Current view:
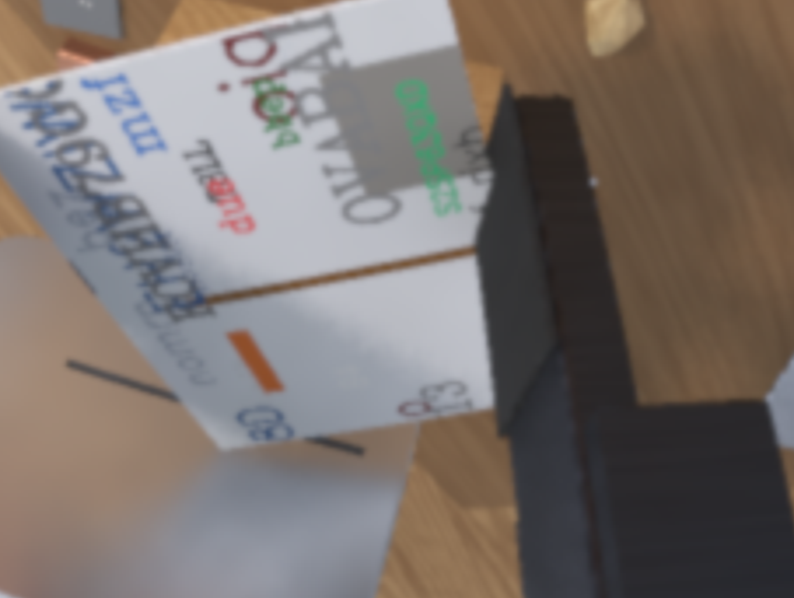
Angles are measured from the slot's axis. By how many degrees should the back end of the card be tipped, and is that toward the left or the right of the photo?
21°, toward the right.
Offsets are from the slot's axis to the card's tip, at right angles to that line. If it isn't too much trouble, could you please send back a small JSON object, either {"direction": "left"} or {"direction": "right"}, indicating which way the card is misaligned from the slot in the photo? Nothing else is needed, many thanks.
{"direction": "right"}
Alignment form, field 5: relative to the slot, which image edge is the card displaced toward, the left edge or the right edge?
Right edge
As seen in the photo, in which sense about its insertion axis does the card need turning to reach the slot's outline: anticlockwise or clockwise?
clockwise
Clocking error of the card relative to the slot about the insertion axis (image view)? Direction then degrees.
CCW 17 deg
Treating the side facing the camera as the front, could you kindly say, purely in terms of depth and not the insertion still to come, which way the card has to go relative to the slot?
Toward the back
